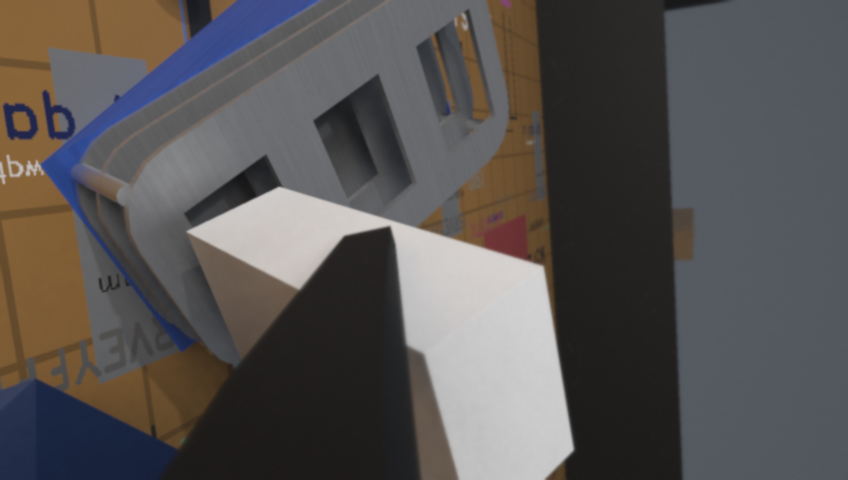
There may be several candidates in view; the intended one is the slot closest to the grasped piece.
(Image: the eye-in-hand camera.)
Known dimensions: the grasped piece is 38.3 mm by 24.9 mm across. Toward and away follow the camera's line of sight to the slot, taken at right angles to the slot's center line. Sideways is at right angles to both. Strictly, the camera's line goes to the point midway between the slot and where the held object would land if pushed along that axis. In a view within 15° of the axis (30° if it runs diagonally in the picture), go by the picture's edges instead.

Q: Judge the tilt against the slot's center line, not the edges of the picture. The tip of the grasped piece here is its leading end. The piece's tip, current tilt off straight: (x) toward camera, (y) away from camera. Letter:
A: y
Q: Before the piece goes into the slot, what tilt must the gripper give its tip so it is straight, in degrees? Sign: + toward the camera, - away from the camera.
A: +7°
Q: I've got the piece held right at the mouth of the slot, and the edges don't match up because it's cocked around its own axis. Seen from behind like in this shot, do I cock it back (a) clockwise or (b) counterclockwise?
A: b
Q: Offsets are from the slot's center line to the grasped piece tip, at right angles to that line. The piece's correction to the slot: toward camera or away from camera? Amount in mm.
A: Away from camera, 3 mm.
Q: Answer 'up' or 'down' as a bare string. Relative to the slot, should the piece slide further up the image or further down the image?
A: up
